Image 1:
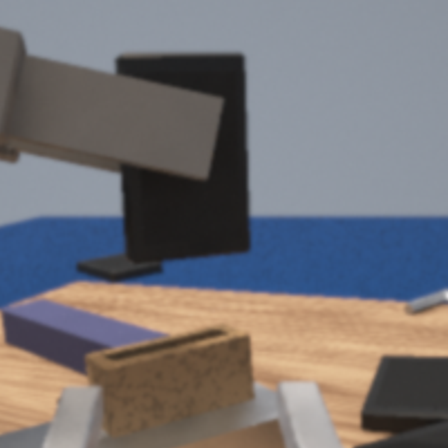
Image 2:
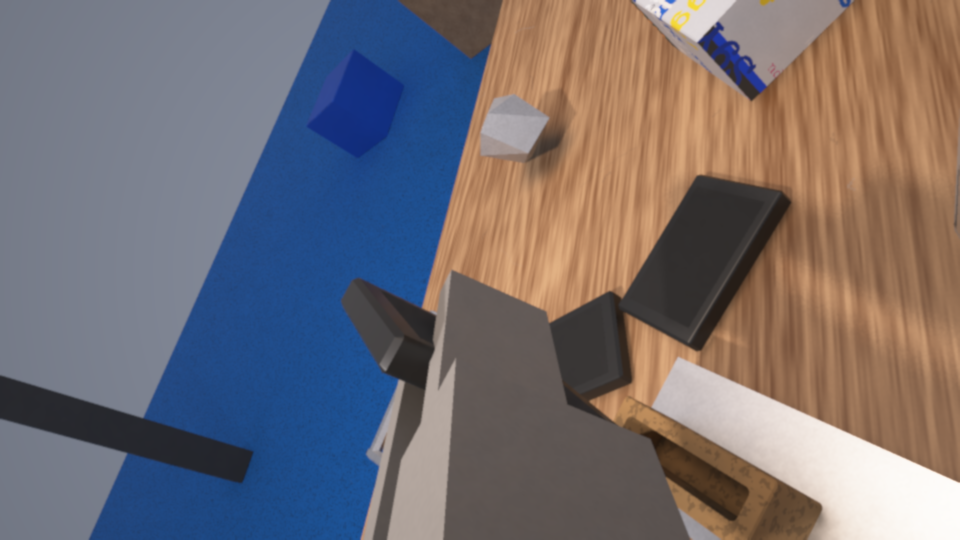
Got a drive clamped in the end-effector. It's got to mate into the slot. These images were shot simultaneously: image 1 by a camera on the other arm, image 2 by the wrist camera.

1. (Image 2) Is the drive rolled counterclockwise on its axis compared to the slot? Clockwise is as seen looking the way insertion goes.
No
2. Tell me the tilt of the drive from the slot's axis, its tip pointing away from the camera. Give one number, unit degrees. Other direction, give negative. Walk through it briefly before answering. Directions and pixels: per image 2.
Tip at (582, 415)
50 mm back along its center line: (389, 327)
If it were straight, that would be at (397, 328)
The difference has a component of 8.5 px farther from the camera
At about 2.44 px/mm, that's 8.5 / 2.44 = 3.5 mm
Its tail end leans asin(3.5 / 50) = 4° that way, so its tip points closer to the camera
=> -4
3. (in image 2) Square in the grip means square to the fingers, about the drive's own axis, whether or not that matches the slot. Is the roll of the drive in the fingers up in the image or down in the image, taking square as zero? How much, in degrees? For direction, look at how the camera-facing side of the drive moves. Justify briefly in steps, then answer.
Across its tip, its midline runs from (577, 425) to (588, 405)
Square in the fingers, that would run from (576, 423) to (589, 407)
So it's rolled about 15° up in the image
=> Up, 15°
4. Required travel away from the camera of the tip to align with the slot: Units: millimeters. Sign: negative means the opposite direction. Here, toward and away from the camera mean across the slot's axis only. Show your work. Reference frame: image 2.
Image 2: tip at (582, 415), slot at (675, 463)
Image 1: tip at (189, 257), slot at (168, 344)
Let g be the gap along the axis, d the offset away from image 2's camera, and s the offset downward in image 2
s ≈ -0.9 mm
In image 2 it looks 21.1 mm out along the axis: 0.6 g + 0.8 d = 21.1
In image 1 it looks 23.4 mm out along the axis: 0.96 g + 0.15 d + 0.24 s = 23.4
Solving: g = 23.2 mm, d = 9.0 mm
=> -9.0
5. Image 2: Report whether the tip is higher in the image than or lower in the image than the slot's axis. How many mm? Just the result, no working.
Higher, 0.9 mm
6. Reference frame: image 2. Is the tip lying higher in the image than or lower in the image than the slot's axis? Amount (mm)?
Higher, 0.9 mm
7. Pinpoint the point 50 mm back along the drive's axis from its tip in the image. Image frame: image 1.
(181, 74)
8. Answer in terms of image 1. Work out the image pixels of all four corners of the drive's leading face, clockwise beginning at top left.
(128, 262), (239, 251), (247, 253), (134, 264)
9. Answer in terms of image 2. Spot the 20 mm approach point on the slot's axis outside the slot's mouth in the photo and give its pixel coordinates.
(619, 437)
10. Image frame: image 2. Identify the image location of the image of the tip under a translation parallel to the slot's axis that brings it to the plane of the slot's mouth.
(647, 445)
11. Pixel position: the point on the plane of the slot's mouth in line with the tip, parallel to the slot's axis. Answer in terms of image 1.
(196, 337)
